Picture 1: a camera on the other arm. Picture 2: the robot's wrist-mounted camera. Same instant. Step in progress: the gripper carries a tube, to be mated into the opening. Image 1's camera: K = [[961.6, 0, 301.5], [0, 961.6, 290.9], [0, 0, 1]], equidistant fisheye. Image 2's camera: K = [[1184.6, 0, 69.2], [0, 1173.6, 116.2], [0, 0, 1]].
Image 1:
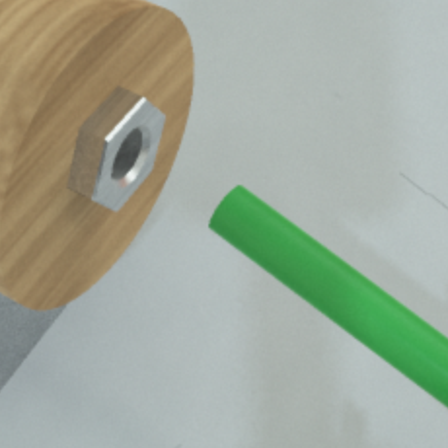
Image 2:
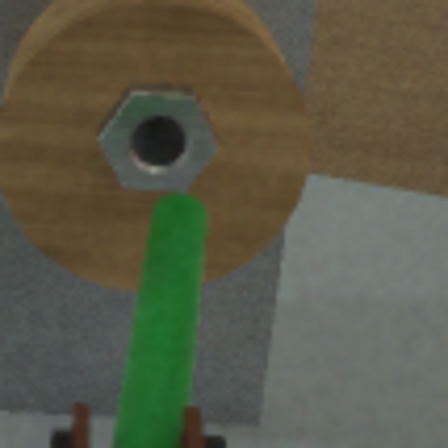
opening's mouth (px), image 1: (131, 156)
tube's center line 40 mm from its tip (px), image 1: (433, 362)
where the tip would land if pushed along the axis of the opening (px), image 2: (172, 176)
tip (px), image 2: (179, 216)
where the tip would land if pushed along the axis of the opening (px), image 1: (143, 168)
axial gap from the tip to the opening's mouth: 16 mm
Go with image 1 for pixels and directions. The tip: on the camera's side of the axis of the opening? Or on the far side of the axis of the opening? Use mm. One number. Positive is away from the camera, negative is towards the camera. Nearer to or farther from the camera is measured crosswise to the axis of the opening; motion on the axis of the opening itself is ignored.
6
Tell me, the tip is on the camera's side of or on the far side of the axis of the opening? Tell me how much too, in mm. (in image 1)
far side, 6 mm
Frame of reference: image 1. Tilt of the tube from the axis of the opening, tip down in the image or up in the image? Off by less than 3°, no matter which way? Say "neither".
up
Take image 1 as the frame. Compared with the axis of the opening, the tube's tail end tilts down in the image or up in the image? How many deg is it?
down, 11°
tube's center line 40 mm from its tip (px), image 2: (155, 393)
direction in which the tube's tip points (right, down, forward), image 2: [0.15, -0.47, 0.87]
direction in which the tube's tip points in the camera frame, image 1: [-0.79, -0.59, 0.16]
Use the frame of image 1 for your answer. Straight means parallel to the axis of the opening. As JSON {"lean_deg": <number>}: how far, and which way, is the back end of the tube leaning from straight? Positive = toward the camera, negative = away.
{"lean_deg": -3}
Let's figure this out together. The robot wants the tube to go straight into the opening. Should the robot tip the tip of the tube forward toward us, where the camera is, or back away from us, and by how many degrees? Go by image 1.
Back away from us, 3 degrees.
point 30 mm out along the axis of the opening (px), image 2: (171, 224)
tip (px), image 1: (226, 207)
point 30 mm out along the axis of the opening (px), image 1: (300, 236)
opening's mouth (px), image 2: (159, 144)
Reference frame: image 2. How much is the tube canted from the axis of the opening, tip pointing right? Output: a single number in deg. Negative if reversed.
9
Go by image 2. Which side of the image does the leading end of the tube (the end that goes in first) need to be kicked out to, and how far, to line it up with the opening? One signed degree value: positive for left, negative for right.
9°
